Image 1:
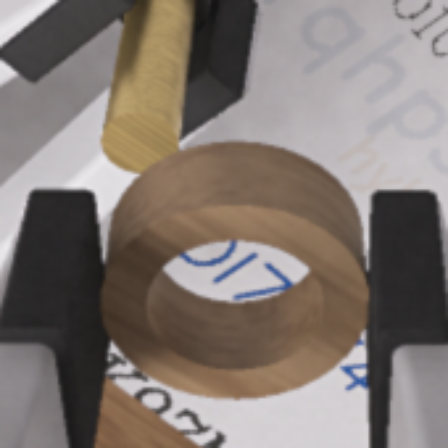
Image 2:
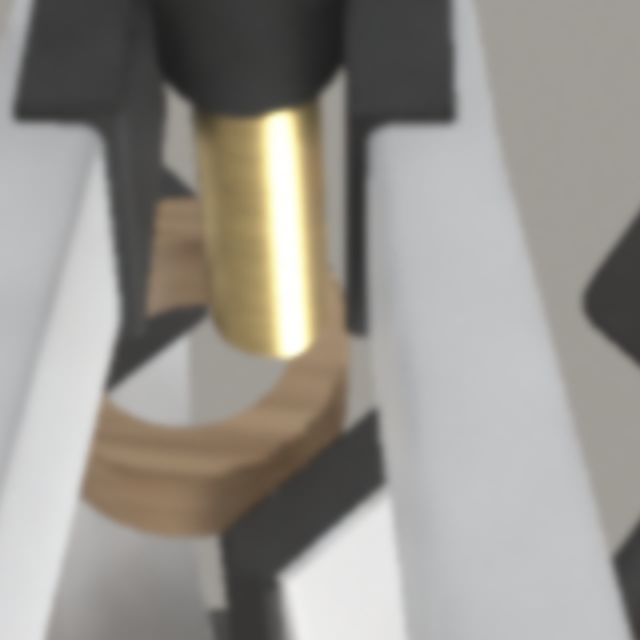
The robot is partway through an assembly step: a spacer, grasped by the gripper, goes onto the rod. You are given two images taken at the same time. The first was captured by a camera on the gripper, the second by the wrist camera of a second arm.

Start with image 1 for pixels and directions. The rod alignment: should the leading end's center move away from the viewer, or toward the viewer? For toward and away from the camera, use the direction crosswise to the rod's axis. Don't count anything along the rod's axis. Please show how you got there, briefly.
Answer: Image 1: leading end at [236, 240], rod at [139, 144]
Image 2: leading end at [189, 330], rod at [269, 305]
Let g be the gap along the axis, d the offset away from image 1's camera, and s the offset to the right in image 1
s ≈ 12.5 mm
In image 1 it looks 9.0 mm out along the axis: 0.62 g + 0.78 d - 0.04 s = 9.0
In image 2 it looks -7.3 mm across the axis (right is positive): -0.7 d - 0.71 s = -7.3
Solving: g = 18.2 mm, d = -2.3 mm
Final answer: away
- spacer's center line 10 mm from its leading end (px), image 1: [235, 302]
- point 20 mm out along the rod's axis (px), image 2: [278, 437]
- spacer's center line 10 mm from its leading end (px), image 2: [194, 388]
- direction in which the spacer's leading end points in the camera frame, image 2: [0.01, -0.70, -0.72]
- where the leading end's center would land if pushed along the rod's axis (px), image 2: [174, 206]
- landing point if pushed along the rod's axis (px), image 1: [243, 140]
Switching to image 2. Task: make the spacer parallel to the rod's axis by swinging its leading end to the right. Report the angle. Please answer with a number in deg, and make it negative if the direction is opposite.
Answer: -1
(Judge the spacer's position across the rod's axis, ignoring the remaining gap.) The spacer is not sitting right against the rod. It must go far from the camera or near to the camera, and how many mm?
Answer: Near to the camera, by 10.6 mm.
